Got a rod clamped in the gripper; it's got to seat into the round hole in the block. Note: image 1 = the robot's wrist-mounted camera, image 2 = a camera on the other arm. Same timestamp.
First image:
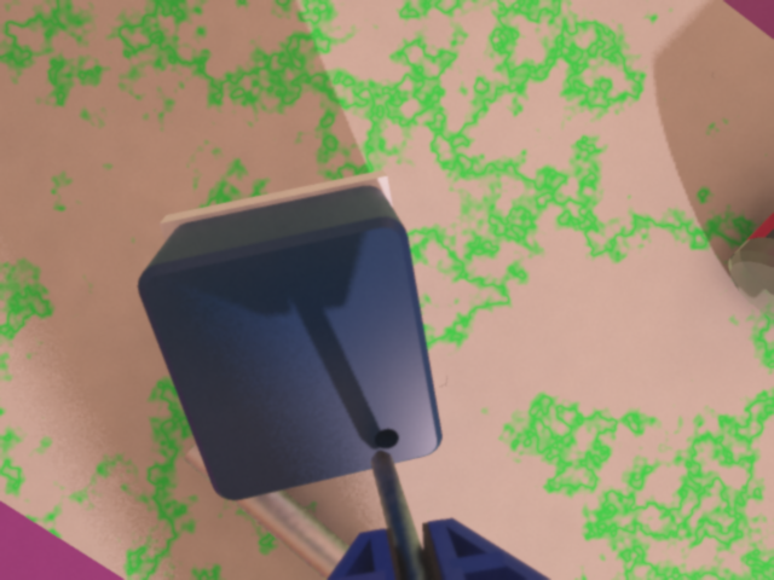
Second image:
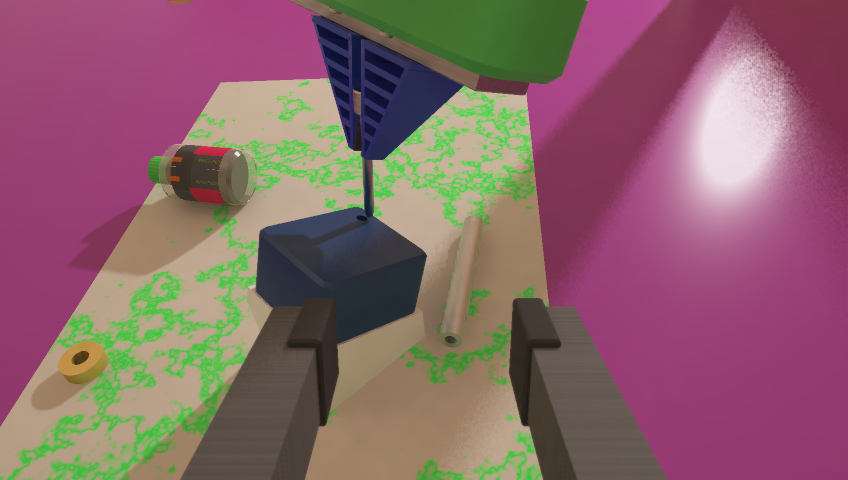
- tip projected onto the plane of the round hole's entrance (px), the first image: (379, 451)

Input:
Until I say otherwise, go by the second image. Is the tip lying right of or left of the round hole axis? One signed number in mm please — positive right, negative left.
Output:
3.2
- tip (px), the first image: (380, 455)

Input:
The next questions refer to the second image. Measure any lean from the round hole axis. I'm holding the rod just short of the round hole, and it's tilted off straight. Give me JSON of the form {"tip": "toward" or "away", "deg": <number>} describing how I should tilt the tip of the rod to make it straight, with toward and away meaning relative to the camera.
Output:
{"tip": "toward", "deg": 6}
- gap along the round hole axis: 1.5 mm

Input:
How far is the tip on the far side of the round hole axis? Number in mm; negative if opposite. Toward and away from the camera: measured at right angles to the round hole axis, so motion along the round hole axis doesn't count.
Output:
0.2
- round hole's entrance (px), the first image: (386, 438)
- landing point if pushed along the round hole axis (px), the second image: (369, 219)
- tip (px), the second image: (369, 216)

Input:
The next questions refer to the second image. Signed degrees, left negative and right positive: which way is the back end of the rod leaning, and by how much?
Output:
-10°

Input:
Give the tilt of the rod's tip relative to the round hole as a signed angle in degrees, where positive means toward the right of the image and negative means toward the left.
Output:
+10°
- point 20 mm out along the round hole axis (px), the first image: (402, 509)
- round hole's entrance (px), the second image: (361, 218)
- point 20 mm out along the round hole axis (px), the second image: (368, 176)
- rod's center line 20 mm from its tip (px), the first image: (395, 509)
